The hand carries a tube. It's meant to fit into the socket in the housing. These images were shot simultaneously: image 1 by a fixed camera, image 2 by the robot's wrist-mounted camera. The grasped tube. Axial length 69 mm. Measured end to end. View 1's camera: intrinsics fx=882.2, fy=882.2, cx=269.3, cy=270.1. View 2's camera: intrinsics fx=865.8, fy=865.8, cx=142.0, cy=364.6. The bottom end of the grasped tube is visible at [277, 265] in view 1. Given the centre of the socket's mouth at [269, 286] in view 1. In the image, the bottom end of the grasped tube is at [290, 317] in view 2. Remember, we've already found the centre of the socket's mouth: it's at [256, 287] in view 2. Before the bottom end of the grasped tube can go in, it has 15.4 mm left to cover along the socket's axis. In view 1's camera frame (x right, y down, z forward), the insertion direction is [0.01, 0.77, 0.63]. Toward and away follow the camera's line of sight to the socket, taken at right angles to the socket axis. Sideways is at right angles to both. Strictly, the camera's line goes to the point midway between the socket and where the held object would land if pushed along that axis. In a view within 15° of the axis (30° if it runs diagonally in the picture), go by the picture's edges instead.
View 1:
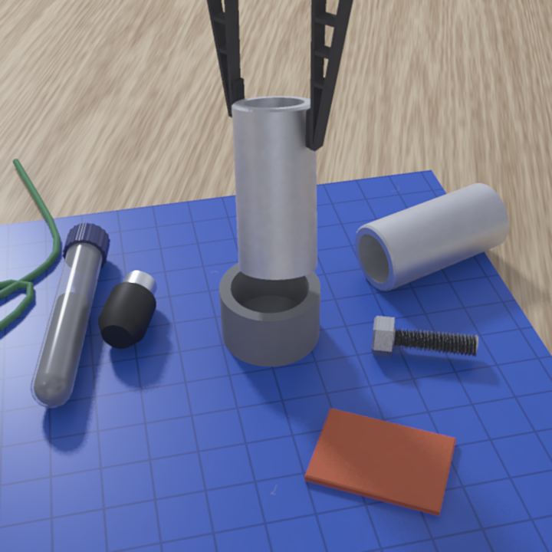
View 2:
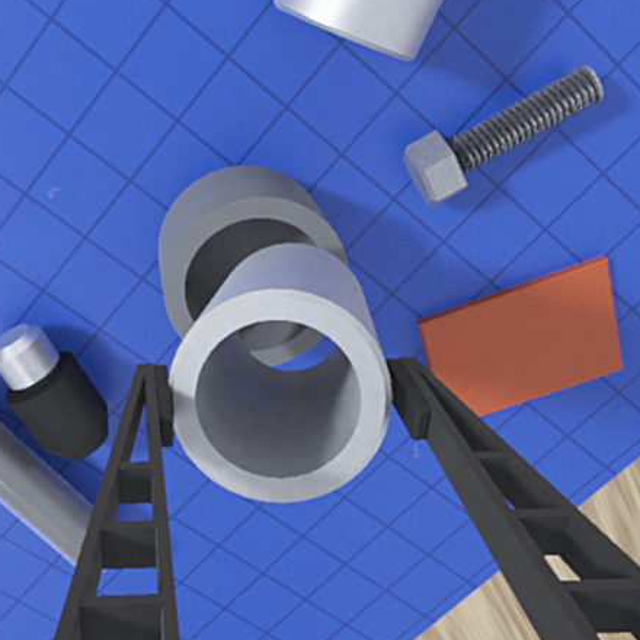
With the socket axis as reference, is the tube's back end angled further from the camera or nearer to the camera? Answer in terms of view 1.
Further
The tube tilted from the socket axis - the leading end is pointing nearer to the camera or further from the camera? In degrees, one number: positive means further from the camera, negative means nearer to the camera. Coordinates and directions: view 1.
-19
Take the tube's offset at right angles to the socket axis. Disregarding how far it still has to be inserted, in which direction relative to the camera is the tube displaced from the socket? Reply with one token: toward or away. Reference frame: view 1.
toward
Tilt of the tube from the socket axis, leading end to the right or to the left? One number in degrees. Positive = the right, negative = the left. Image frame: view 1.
1
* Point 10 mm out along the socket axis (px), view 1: [269, 269]
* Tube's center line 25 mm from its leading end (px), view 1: [276, 209]
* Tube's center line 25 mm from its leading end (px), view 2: [286, 340]
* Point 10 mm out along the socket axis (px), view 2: [262, 303]
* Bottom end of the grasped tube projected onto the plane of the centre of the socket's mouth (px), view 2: [278, 290]
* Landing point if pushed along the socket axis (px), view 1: [278, 293]
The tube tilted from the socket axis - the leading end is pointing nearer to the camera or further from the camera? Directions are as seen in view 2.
Further
